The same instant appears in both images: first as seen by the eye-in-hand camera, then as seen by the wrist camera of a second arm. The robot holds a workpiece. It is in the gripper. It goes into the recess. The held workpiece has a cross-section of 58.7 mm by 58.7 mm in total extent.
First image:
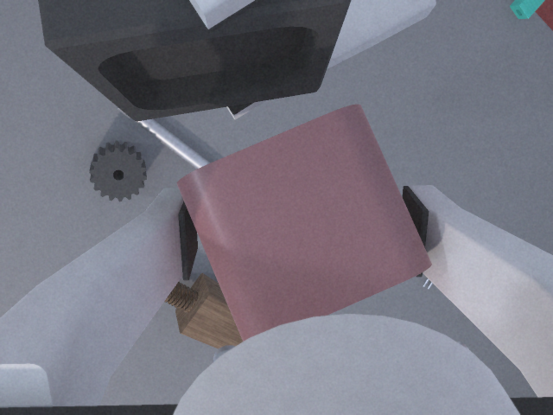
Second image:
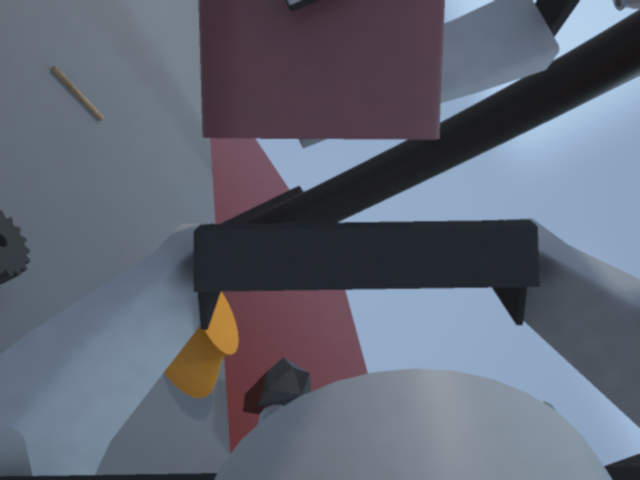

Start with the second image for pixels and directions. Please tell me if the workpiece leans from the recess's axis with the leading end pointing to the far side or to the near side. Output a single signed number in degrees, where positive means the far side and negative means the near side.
+13.6
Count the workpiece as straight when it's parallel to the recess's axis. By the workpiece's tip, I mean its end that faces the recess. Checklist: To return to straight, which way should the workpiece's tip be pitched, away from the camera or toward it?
The tip should be pitched 13.6° toward the camera.
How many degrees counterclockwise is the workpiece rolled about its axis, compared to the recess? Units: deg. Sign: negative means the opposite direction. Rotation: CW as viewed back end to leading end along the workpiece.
-0.1
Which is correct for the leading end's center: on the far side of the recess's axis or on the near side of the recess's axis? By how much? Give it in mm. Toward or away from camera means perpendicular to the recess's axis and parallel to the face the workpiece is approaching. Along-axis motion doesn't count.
near side, 12.7 mm
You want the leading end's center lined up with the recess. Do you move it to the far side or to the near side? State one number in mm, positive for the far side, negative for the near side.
+12.7
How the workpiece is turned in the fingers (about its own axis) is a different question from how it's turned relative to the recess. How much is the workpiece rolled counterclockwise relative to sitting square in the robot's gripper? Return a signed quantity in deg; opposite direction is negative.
+0.4
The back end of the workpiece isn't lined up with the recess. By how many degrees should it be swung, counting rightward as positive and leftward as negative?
-1.6°
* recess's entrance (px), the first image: [216, 75]
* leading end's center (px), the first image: [269, 156]
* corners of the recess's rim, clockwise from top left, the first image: [84, 58], [323, 20], [306, 87], [142, 113]
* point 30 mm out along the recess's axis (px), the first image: [232, 170]
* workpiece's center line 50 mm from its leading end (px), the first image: [330, 297]
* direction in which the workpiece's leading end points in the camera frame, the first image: [-0.40, -0.92, 0.06]
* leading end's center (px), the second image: [320, 136]
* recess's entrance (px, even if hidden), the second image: [358, 231]
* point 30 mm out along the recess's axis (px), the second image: [357, 131]
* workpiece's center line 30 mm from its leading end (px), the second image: [321, 23]
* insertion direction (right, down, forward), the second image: [0.01, 1.00, -0.05]
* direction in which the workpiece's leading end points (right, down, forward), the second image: [-0.01, 0.98, 0.19]
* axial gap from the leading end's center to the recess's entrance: 25.8 mm
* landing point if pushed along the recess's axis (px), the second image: [322, 229]
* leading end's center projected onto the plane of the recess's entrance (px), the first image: [256, 79]
